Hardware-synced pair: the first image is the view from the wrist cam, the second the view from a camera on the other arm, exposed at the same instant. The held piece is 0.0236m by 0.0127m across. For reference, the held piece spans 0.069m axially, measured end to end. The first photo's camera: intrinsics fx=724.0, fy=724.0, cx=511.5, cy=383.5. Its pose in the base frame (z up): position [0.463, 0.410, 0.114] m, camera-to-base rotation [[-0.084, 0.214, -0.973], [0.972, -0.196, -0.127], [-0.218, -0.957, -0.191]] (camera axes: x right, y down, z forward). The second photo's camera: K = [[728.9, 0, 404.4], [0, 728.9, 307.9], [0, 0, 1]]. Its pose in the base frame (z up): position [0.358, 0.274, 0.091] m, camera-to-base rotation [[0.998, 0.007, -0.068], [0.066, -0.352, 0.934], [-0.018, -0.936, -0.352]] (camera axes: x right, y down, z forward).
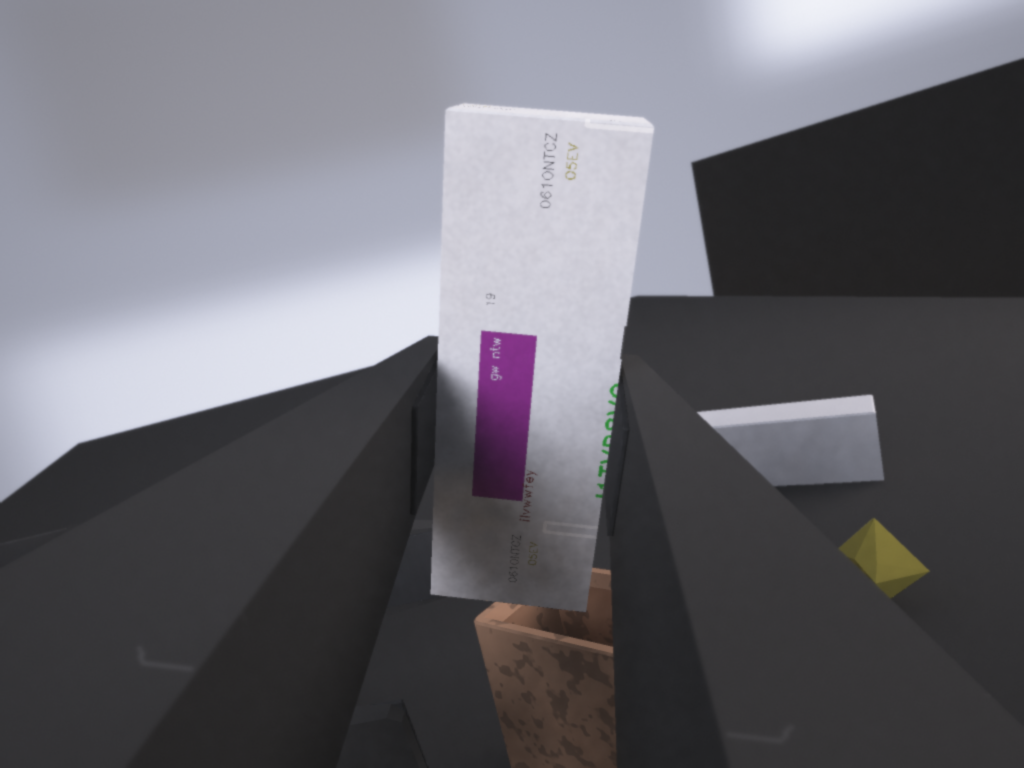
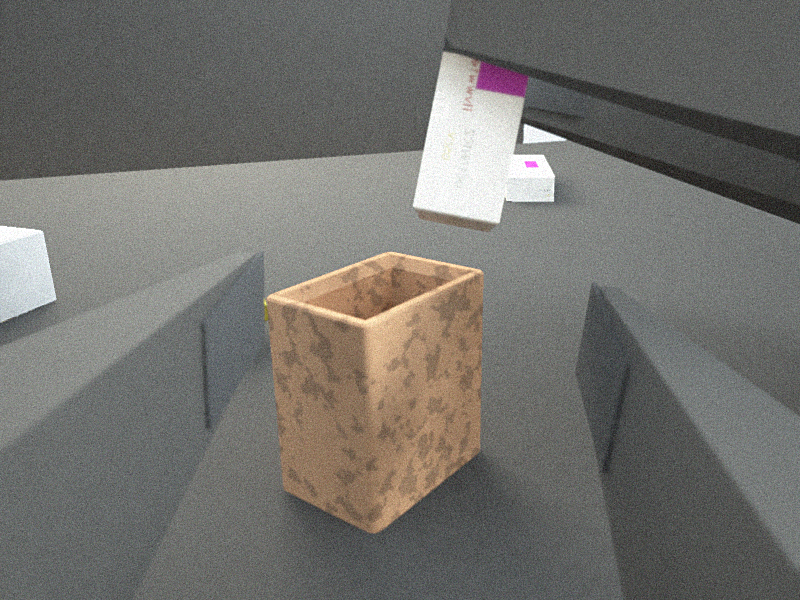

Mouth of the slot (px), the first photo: (583, 602)
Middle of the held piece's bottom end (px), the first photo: (511, 577)
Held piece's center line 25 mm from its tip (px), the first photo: (523, 438)
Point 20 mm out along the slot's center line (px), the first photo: (560, 498)
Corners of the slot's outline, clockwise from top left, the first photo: (498, 613), (549, 571), (672, 590), (625, 641)
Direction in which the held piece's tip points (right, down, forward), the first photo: [-0.07, 0.91, 0.40]
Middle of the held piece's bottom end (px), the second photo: (454, 221)
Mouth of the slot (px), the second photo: (379, 282)
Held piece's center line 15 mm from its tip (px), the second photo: (473, 129)
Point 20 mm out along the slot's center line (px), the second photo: (376, 172)
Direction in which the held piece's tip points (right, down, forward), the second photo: [-0.19, 0.98, 0.06]
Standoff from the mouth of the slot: 13.6 mm
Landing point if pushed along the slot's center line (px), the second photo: (454, 300)
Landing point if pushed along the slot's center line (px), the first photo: (529, 653)

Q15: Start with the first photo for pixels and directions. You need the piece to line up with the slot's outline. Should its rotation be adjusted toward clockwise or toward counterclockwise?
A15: It should be adjusted toward clockwise.

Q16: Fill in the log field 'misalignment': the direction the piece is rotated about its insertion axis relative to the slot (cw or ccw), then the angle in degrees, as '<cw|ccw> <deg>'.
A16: ccw 33.2

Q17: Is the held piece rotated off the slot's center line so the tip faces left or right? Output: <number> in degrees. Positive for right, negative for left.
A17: -15.5

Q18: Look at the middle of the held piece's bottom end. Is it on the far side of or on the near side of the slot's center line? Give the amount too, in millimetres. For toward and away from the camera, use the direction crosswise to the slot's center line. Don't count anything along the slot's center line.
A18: Near side, 12.1 mm

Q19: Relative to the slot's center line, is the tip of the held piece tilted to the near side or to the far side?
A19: Far side

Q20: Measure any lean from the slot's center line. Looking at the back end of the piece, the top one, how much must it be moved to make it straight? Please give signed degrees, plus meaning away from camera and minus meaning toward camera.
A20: +13.9°
